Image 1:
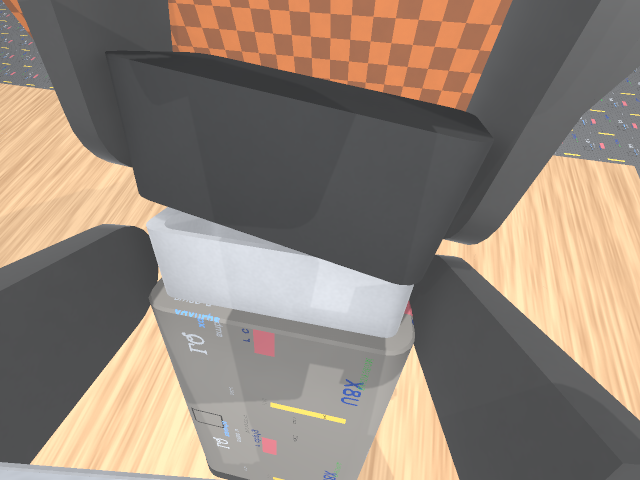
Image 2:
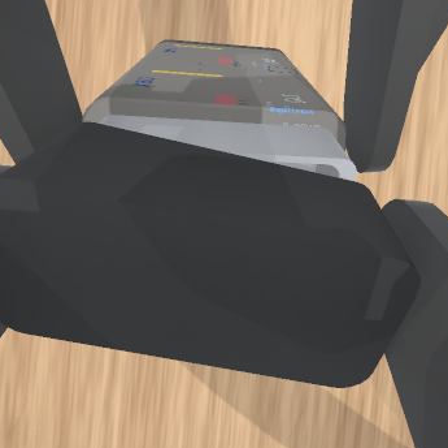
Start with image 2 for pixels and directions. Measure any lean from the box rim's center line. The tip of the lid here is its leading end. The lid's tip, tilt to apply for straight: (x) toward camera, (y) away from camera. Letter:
x
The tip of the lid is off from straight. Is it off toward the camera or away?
away
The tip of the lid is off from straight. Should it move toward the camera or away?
toward
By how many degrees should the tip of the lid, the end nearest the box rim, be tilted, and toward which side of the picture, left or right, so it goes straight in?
5° to the left
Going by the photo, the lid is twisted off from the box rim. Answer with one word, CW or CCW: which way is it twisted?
CW
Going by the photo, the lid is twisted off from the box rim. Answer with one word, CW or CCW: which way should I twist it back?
CCW
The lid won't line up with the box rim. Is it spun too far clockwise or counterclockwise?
It's spun 8° too far clockwise.
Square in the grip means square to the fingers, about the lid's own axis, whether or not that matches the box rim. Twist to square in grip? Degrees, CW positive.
-8°
